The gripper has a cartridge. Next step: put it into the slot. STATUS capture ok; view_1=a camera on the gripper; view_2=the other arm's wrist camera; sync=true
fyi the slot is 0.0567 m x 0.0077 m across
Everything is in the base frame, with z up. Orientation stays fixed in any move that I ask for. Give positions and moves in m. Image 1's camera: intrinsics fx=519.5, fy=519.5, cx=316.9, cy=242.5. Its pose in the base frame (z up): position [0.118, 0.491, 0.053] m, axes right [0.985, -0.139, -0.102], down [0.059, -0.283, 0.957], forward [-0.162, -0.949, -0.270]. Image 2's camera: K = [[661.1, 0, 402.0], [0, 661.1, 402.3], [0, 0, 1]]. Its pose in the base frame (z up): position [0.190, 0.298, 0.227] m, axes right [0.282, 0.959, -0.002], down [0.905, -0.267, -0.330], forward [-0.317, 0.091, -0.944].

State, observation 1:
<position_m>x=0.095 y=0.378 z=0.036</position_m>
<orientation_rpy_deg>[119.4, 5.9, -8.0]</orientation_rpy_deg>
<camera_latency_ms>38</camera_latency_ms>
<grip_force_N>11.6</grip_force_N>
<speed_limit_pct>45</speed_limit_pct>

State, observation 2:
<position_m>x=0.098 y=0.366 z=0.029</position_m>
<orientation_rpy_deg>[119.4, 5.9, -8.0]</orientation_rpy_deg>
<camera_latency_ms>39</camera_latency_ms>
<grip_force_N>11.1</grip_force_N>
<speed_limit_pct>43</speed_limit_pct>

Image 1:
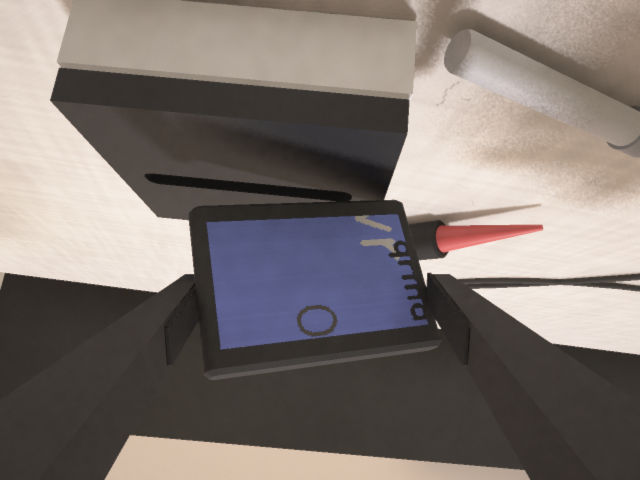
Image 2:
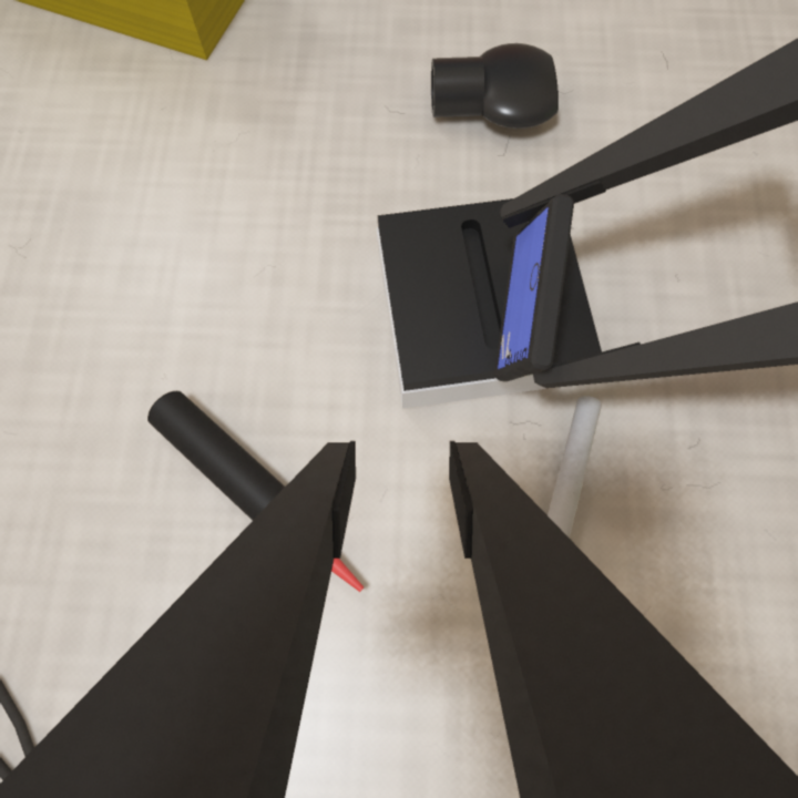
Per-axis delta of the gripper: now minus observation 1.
x=0.003 y=-0.012 z=-0.007

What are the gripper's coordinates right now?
x=0.098 y=0.366 z=0.029

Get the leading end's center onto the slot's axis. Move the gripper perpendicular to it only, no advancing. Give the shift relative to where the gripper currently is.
x=-0.016 y=-0.005 z=0.000
